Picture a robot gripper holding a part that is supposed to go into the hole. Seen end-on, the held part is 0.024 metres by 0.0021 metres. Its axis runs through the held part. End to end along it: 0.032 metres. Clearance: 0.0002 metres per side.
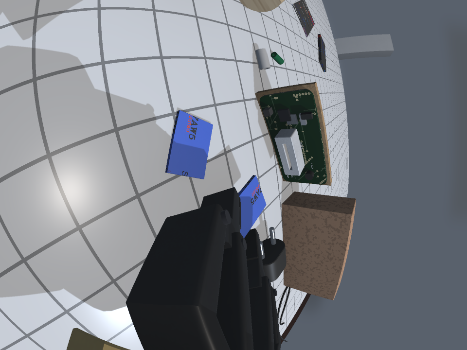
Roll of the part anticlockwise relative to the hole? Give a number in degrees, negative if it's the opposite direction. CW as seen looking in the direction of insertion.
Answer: 1

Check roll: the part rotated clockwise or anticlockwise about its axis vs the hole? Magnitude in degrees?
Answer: 1 degree anticlockwise

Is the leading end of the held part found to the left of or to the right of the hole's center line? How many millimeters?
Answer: 3.7 mm left

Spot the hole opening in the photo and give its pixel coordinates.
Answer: (287, 157)

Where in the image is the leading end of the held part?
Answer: (260, 190)

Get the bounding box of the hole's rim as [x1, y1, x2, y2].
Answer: [282, 143, 292, 170]

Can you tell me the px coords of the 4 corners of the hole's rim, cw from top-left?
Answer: (282, 143), (285, 143), (292, 170), (289, 169)

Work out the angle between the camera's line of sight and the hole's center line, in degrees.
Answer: 42

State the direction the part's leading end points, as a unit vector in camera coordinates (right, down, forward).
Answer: [0.54, -0.59, 0.60]

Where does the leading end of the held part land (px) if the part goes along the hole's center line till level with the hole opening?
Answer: (285, 152)

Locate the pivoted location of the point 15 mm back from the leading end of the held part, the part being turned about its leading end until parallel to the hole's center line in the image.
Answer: (248, 207)
